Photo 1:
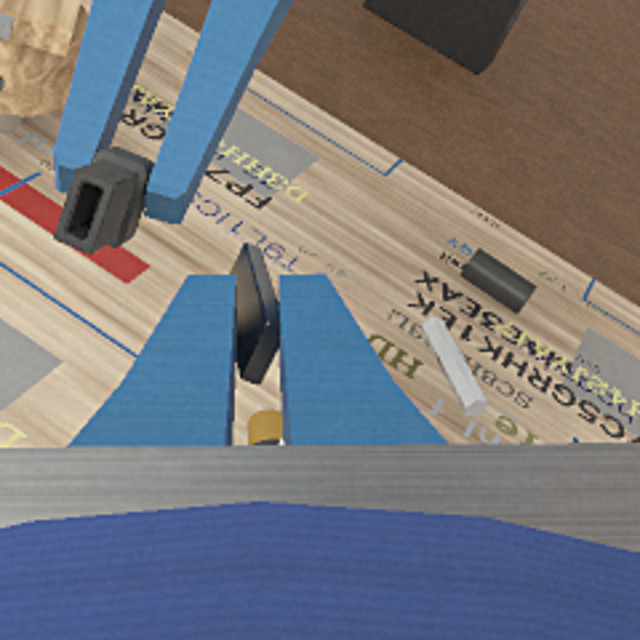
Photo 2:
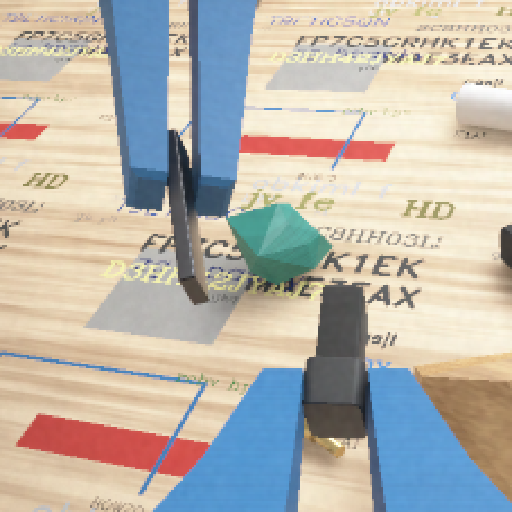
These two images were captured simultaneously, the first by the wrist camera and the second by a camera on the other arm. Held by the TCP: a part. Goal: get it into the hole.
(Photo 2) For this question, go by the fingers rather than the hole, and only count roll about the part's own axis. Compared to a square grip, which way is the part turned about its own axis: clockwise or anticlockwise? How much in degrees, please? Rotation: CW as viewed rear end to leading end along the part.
clockwise, 25.5 degrees

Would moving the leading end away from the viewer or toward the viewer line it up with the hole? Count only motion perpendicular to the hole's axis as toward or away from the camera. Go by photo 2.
toward

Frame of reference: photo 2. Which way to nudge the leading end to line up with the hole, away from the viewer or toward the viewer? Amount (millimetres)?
toward, 4.8 mm

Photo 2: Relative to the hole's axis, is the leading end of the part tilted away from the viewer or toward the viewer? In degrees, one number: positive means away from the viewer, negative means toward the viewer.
-5.3

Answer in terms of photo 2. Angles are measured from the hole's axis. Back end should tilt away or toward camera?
toward
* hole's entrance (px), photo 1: (83, 212)
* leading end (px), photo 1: (241, 268)
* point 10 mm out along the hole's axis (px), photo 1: (65, 221)
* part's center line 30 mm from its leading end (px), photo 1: (258, 336)
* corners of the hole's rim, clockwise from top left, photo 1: (83, 181), (102, 189), (84, 242), (65, 233)
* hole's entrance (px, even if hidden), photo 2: (346, 303)
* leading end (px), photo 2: (194, 292)
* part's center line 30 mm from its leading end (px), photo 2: (178, 169)
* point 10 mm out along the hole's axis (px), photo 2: (350, 257)
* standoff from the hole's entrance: 0.5 mm
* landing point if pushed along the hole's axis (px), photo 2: (194, 294)
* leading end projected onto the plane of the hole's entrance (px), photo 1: (242, 268)

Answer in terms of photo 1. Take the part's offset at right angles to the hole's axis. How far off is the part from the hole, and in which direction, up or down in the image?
9.0 mm down

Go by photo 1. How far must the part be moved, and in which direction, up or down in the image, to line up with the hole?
9.0 mm up
